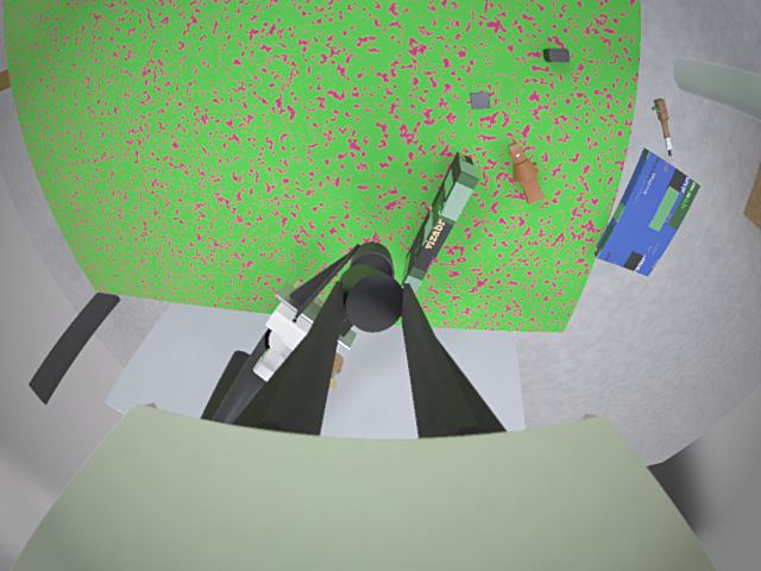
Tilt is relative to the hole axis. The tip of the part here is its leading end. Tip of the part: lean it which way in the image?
Right

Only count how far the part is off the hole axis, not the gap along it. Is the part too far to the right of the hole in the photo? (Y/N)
N

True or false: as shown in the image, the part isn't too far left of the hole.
False

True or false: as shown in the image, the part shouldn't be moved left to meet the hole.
True

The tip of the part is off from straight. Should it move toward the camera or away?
toward

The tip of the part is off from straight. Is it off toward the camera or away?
away
